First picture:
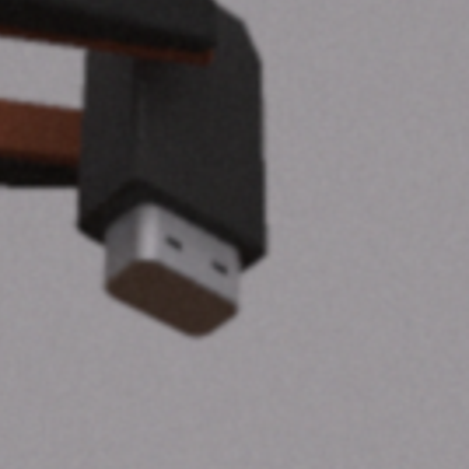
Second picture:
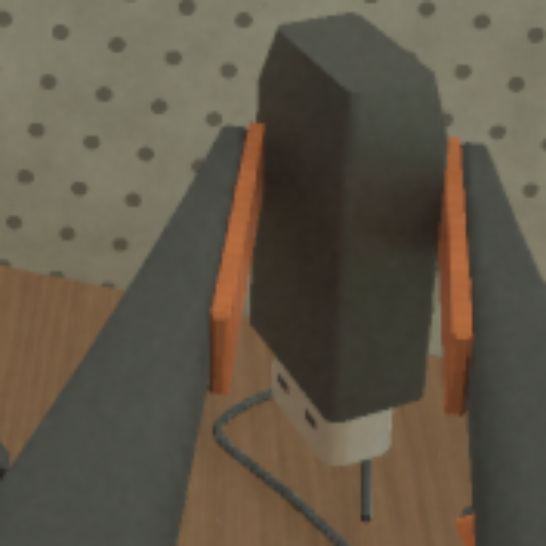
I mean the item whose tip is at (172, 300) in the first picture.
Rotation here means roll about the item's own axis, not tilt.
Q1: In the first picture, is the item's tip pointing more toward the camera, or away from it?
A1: toward

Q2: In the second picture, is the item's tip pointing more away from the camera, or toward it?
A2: away

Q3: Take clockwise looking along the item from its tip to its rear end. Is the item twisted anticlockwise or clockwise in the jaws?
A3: clockwise
